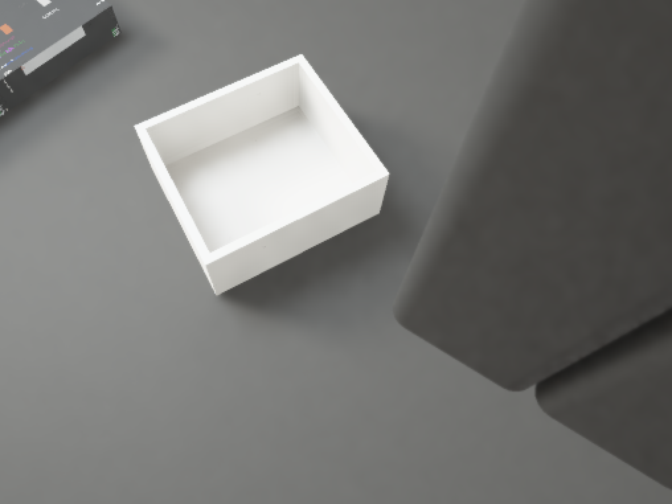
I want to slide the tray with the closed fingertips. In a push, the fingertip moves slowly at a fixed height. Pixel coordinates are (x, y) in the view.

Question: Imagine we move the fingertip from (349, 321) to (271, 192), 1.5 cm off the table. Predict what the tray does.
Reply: It slides along with almost no turn.
